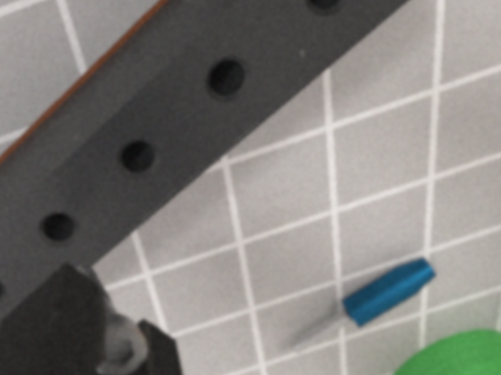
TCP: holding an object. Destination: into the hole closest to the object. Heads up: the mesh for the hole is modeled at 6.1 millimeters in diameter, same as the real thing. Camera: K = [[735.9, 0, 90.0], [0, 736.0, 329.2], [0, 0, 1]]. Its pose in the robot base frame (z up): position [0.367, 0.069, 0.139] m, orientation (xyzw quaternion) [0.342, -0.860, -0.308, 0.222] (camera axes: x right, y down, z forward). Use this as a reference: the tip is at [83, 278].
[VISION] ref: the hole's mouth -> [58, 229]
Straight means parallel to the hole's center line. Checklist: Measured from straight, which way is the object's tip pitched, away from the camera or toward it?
The tip is pitched 18° away from the camera.
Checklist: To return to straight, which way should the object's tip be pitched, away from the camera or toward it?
The tip should be pitched 18° toward the camera.
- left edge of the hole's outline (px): [42, 231]
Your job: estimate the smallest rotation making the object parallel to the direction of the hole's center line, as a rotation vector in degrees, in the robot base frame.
[-15, -11, 2]
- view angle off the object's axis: 17°
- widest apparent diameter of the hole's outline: 32 px
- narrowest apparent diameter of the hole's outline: 28 px
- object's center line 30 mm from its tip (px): [110, 335]
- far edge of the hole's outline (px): [60, 243]
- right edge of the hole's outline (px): [74, 228]
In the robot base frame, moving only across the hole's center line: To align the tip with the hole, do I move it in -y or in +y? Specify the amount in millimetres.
+y, 0.9 mm
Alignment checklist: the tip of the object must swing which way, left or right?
right
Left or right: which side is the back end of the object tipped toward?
Right
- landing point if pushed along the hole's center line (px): [78, 241]
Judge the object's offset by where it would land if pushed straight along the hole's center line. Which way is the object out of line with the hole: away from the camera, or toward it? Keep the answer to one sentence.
It is out of line away from the camera.
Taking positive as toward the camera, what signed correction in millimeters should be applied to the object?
+2.9 mm
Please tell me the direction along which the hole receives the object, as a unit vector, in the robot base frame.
[-0.14, 0.00, -0.99]
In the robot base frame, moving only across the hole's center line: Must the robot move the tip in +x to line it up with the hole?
yes
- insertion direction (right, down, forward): [-0.08, -0.61, 0.79]
